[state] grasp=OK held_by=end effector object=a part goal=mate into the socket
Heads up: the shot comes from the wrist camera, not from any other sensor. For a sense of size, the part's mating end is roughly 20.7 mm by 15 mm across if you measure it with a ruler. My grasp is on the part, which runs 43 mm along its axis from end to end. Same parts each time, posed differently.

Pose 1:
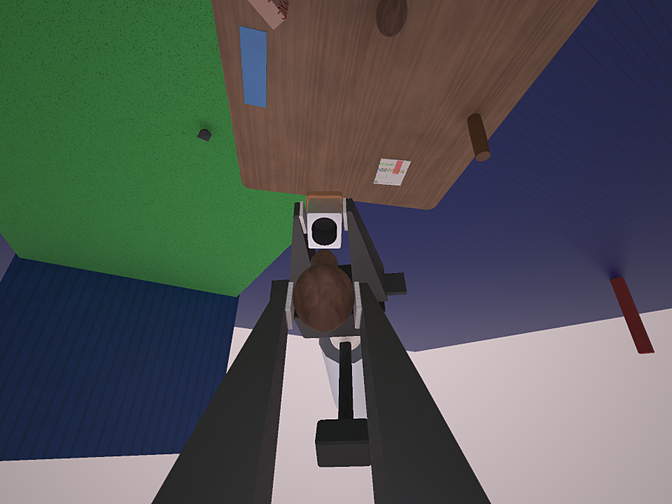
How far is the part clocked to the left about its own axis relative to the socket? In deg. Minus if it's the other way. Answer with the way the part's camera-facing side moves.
0
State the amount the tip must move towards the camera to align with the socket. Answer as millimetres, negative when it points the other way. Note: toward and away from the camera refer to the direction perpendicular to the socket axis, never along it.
0.0
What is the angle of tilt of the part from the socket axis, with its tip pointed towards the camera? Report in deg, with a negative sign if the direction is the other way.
0
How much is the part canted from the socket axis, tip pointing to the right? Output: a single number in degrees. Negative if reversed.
0

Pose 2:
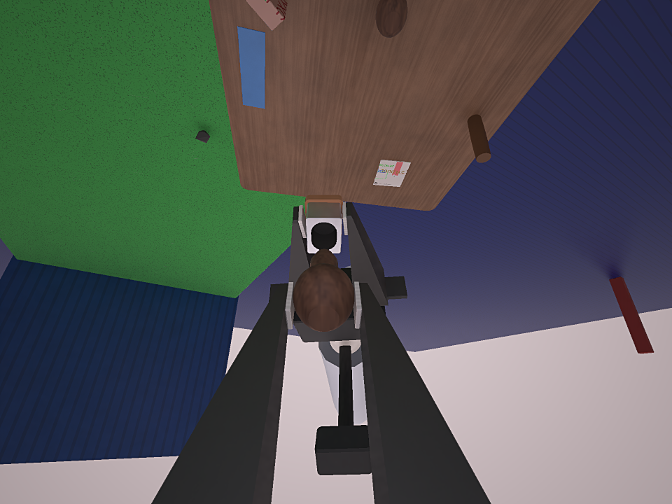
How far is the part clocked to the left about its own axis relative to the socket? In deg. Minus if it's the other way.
0
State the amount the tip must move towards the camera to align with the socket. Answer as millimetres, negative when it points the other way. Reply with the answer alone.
-0.3
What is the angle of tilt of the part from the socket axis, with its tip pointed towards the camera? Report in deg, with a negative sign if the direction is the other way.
0
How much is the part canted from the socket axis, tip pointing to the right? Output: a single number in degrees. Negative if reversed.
0

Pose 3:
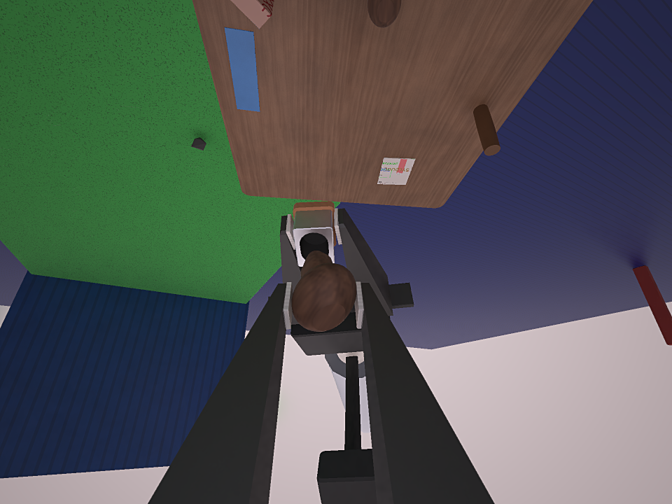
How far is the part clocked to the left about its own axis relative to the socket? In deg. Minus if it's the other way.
-31
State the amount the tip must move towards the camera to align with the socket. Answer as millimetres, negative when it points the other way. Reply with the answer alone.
6.3
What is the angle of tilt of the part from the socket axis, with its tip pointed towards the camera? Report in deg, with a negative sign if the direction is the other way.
-3
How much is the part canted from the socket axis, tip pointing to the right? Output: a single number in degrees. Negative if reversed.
-11

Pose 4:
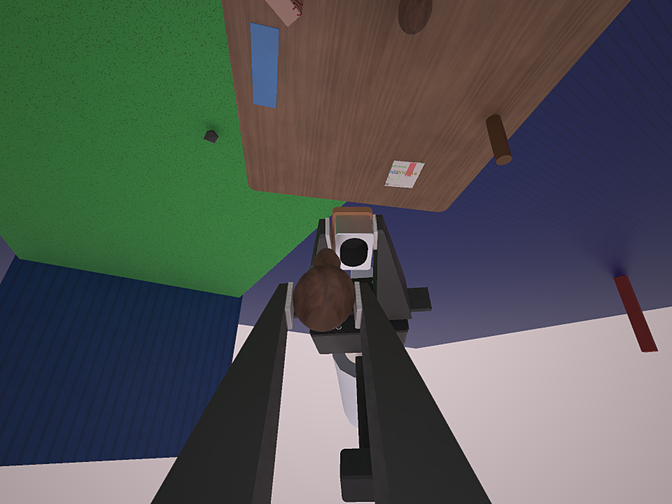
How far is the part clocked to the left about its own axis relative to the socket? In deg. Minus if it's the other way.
-12
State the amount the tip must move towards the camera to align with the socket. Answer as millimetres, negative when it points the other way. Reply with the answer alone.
-0.9
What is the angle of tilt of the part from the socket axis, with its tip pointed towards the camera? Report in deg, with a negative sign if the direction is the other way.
1
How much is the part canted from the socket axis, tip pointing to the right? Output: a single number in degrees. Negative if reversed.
2

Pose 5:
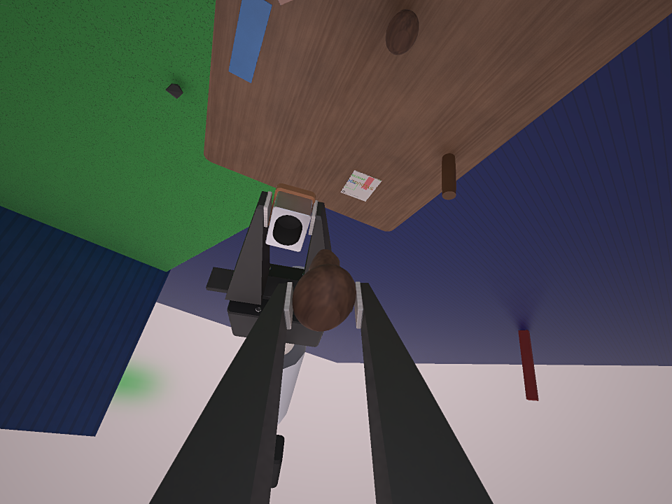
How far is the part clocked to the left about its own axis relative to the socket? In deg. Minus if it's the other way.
-5
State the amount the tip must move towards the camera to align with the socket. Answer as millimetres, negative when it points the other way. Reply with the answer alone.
7.1
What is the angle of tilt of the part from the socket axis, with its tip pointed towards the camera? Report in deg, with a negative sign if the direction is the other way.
0
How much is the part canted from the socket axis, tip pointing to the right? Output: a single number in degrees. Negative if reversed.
-1

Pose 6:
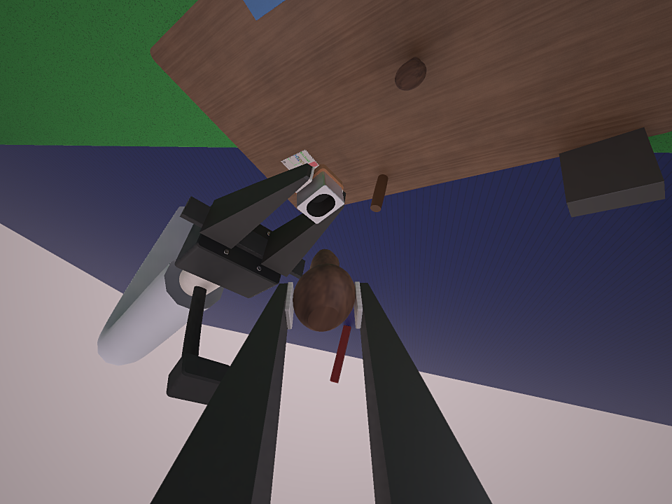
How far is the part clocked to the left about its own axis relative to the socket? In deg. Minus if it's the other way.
34
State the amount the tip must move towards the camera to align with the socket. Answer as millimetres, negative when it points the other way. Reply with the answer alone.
-4.1
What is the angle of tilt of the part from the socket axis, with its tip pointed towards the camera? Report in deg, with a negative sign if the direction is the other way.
-6
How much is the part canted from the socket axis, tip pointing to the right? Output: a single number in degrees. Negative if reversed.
4

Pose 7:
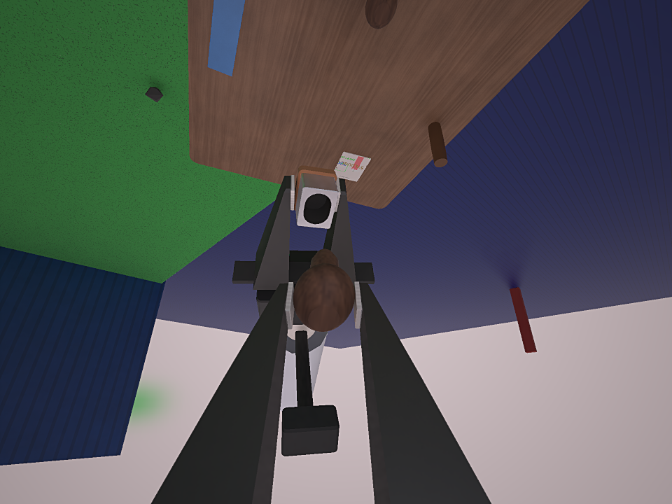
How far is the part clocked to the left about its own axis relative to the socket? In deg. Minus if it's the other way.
4
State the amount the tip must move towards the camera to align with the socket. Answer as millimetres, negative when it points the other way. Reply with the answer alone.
14.9
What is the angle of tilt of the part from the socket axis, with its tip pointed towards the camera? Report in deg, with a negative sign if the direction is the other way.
-2
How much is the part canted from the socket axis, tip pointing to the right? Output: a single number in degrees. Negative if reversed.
6

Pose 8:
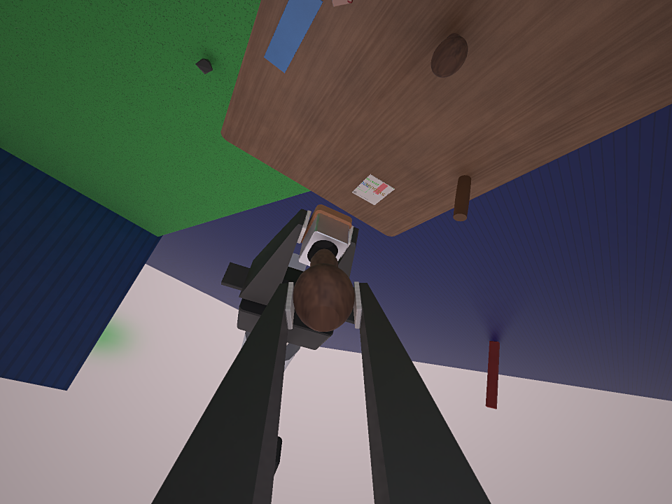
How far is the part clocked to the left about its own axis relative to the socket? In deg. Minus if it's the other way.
25
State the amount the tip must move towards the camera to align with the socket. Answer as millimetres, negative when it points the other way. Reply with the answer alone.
-3.5
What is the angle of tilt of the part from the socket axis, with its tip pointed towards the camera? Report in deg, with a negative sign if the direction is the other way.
-3
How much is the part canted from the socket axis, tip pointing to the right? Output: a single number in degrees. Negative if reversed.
-5
